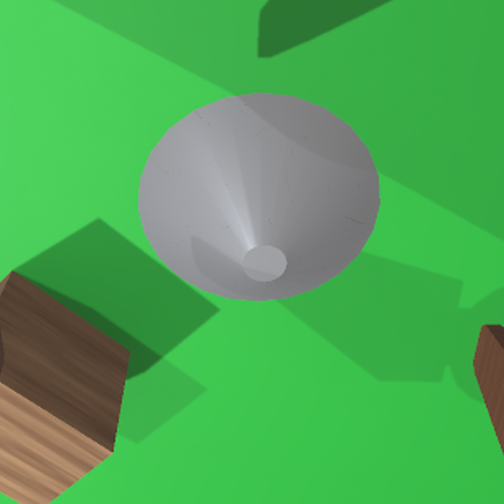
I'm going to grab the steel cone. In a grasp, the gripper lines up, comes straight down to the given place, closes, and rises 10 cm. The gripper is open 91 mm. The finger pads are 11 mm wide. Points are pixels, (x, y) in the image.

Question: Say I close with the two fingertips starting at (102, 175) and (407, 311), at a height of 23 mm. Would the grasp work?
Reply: No.
